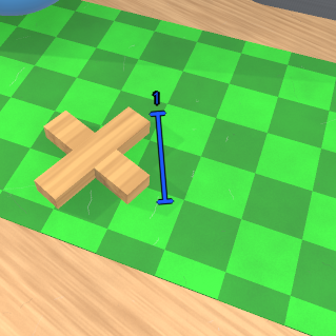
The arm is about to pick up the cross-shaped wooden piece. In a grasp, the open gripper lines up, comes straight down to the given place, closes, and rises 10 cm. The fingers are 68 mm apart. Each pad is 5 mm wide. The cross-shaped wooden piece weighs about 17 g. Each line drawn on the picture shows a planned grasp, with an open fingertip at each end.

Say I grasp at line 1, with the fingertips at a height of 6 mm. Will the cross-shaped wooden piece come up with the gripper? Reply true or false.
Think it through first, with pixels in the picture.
Open fingertips: [157, 113] and [165, 201]
Way in: clear.
Between the pads: nothing. They close 3 mm to the side of it.
Answer: false
